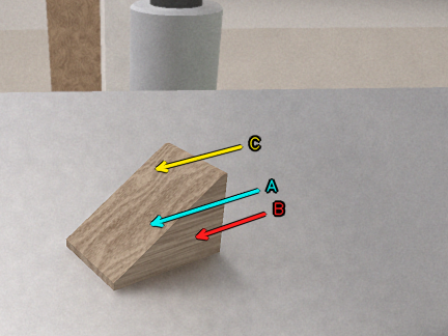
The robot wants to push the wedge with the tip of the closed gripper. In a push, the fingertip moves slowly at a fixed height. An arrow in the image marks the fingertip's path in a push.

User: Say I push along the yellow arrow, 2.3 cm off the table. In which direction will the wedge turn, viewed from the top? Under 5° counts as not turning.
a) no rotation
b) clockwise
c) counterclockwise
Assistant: c
